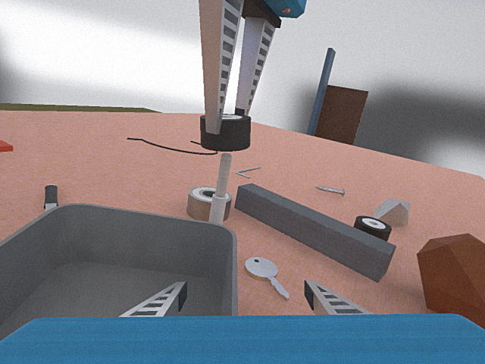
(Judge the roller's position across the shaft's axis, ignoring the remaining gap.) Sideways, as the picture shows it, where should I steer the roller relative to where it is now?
Further right
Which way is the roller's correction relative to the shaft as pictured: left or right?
Right
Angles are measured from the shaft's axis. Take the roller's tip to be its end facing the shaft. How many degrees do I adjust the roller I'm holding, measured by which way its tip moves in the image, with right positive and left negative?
-9.0°
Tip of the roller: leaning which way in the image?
Right
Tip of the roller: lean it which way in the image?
Left
